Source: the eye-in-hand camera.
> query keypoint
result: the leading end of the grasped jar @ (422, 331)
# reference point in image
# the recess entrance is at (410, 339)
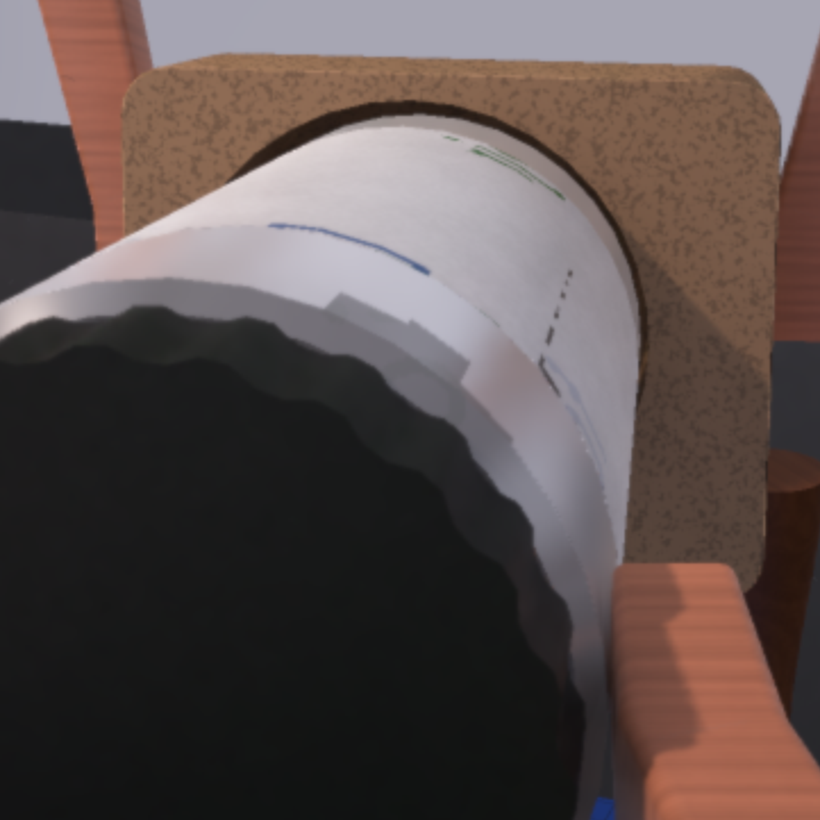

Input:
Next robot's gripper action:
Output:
It's lined up and straight, so push it straight in.
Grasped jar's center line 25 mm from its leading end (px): (394, 374)
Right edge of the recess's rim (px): (648, 341)
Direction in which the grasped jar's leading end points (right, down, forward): [0.05, -0.17, 0.98]
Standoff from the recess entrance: 2.5 mm
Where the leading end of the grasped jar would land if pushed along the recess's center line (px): (424, 327)
